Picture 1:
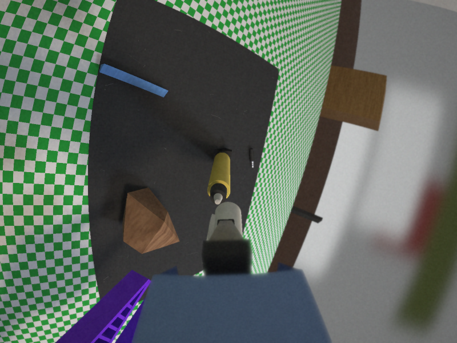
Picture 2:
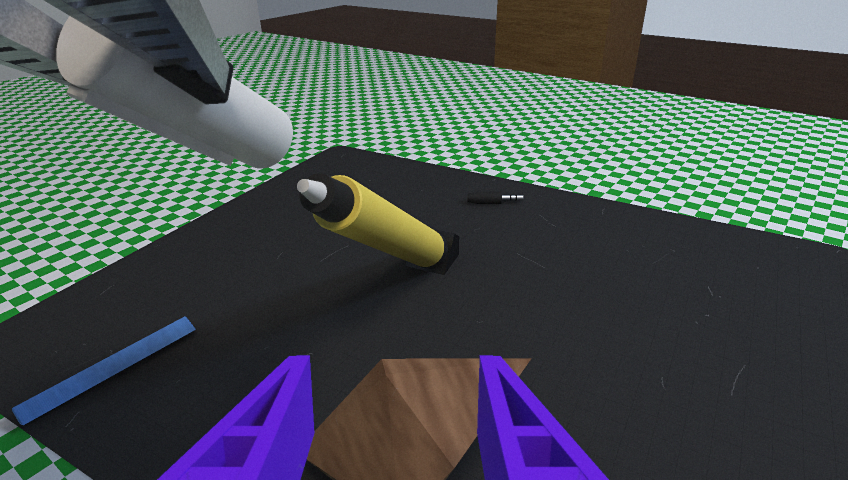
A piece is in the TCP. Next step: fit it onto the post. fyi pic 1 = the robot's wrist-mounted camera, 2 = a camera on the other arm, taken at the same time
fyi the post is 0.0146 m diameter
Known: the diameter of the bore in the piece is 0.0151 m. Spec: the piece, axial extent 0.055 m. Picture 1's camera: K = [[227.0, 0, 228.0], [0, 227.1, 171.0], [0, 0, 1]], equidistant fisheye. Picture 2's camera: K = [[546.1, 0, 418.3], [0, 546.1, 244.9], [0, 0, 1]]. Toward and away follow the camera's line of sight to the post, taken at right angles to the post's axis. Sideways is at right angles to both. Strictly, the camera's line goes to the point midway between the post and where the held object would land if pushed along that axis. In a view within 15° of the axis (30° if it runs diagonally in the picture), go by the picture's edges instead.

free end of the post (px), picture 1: (217, 201)
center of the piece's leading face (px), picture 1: (228, 213)
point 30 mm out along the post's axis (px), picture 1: (215, 222)
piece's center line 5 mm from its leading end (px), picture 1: (227, 216)
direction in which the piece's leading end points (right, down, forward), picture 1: [0.02, -0.32, 0.95]
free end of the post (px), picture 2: (303, 185)
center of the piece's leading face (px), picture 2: (265, 137)
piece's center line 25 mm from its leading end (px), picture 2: (203, 102)
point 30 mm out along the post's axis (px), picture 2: (242, 154)
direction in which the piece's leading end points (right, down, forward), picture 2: [0.34, 0.15, 0.93]
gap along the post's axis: 20.0 mm
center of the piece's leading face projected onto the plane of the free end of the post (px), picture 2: (303, 160)
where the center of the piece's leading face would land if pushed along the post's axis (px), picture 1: (228, 200)

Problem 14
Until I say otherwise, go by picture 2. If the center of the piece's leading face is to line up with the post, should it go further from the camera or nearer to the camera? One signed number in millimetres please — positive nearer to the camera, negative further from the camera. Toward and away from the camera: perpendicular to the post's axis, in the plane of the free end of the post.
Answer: 4.3

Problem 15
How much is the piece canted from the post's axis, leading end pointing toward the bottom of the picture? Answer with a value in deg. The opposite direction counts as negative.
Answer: -1
